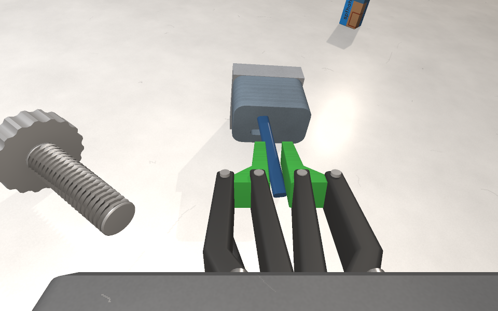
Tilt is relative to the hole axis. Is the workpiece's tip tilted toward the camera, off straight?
Yes.

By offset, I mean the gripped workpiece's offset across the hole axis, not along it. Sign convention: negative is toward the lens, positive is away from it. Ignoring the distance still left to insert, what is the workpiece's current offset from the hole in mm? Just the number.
-13

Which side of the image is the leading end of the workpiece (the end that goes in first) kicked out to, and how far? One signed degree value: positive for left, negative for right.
4°

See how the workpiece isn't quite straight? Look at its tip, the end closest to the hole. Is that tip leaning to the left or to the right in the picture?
Left

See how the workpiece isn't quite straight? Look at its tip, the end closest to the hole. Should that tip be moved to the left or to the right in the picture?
Right

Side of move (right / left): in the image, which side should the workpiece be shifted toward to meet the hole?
Left

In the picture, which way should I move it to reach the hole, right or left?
left
